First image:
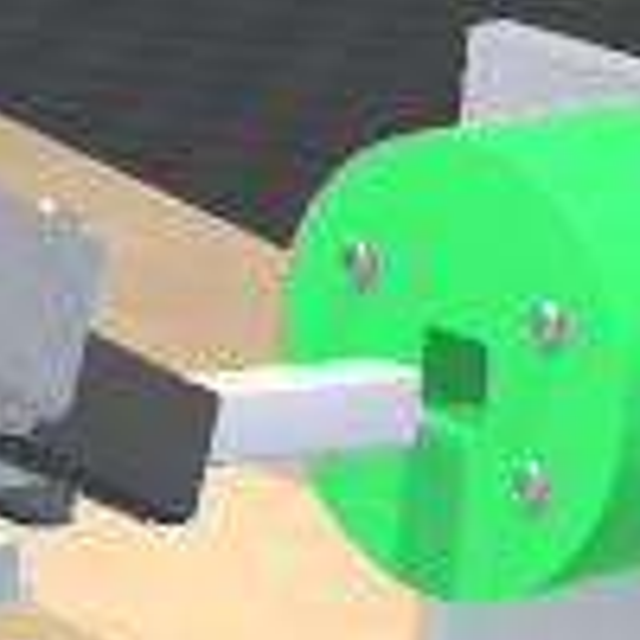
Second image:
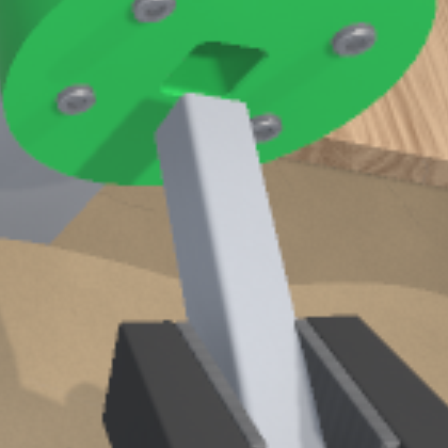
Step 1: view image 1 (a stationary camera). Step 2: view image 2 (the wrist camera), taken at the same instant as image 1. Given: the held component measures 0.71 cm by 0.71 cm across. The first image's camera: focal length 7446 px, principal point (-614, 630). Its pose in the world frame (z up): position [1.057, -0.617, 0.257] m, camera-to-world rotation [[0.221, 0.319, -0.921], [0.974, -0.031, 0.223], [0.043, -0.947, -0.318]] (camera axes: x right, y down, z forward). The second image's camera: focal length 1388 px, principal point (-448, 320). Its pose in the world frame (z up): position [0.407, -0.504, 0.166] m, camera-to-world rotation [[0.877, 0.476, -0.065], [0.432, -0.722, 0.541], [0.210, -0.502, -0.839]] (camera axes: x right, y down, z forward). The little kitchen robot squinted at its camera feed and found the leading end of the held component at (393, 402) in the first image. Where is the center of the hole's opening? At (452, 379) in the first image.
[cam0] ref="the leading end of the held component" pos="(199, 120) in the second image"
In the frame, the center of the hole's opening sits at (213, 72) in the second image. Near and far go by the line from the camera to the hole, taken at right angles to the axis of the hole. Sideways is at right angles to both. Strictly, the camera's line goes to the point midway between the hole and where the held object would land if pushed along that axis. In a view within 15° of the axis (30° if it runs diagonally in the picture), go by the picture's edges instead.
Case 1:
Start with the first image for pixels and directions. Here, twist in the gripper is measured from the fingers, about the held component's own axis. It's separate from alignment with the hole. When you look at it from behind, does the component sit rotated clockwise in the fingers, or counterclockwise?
clockwise
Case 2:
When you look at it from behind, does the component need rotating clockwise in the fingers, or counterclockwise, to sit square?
counterclockwise
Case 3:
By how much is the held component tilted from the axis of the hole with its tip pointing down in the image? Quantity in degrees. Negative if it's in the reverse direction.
+5.2
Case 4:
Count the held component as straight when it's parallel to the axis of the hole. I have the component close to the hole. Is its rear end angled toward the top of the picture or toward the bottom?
Top
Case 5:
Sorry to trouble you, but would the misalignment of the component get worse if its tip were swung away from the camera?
No
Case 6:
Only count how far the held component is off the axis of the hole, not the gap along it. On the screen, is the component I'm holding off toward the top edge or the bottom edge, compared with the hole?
bottom
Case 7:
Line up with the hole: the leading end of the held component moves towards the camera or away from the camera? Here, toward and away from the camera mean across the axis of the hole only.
Towards
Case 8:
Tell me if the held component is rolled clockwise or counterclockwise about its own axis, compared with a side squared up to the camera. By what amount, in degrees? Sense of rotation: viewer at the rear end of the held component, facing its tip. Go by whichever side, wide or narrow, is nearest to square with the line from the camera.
13.6° clockwise
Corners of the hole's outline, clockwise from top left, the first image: (423, 325), (489, 347), (481, 433), (416, 410)
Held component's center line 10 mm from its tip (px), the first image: (306, 410)
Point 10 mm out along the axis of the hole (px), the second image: (236, 144)
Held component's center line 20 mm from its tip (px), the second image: (229, 267)
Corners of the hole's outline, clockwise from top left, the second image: (202, 41), (270, 53), (223, 101), (158, 90)
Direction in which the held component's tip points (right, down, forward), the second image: [0.12, -0.81, 0.57]
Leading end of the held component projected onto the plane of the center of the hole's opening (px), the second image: (188, 80)
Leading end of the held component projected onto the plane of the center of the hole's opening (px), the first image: (435, 393)
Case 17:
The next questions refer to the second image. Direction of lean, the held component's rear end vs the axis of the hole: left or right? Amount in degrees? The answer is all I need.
3.4° left
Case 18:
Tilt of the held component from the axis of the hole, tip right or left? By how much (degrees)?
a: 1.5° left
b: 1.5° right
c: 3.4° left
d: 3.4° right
d
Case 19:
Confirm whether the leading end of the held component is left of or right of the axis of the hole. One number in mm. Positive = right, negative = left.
-2.6
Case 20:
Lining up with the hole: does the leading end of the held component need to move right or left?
Right
